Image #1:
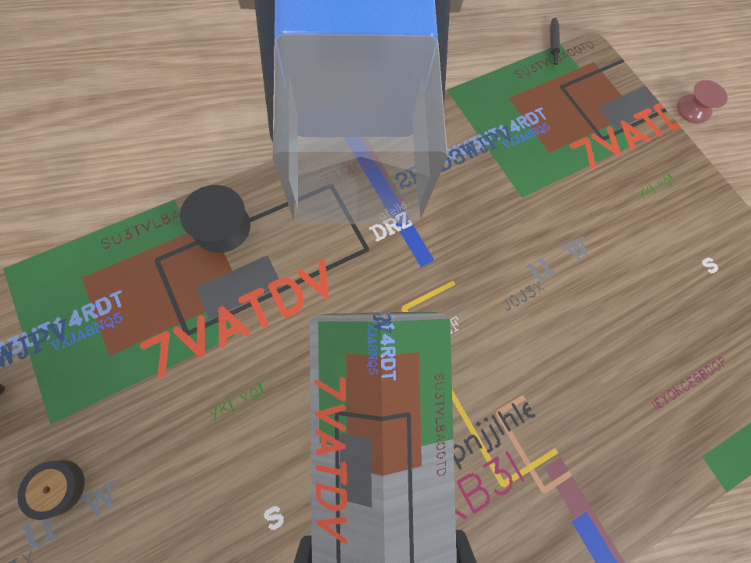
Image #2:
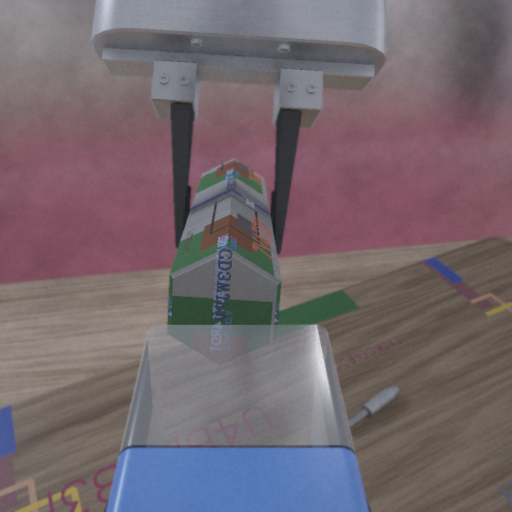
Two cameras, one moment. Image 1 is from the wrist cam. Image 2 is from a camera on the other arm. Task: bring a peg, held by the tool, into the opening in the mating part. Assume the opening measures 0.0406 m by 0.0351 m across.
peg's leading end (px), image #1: (379, 313)
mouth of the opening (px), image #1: (359, 194)
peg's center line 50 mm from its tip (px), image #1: (383, 518)
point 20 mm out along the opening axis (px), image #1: (361, 265)
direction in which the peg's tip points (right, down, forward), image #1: [-0.02, -1.00, 0.05]
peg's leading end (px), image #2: (223, 309)
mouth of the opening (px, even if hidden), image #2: (237, 403)
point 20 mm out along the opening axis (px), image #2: (237, 345)
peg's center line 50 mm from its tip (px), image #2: (228, 247)
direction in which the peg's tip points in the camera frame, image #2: [-0.01, 0.20, -0.98]
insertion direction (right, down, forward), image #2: [0.00, 0.37, -0.93]
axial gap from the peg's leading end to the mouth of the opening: 33.0 mm
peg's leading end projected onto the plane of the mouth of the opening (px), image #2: (220, 398)
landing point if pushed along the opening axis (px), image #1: (374, 191)

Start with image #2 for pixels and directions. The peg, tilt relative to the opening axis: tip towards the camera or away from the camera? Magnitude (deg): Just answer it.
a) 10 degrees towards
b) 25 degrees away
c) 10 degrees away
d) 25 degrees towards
a

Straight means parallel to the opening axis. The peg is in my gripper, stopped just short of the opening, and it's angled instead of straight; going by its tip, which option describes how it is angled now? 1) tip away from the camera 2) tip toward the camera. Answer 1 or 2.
2

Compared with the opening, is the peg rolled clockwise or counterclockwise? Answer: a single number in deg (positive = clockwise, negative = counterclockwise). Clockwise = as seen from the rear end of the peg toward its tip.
-4

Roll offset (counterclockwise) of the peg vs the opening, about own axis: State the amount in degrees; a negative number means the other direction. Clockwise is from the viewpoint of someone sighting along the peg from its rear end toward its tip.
4

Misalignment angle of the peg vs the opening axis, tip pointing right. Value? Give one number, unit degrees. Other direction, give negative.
-1

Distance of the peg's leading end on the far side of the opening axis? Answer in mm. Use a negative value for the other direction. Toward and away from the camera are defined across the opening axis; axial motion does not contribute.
-1.6

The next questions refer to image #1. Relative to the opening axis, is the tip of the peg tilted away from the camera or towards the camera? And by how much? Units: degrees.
towards, 10 degrees

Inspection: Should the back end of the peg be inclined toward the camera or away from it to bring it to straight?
The back end should be inclined 10° toward the camera.
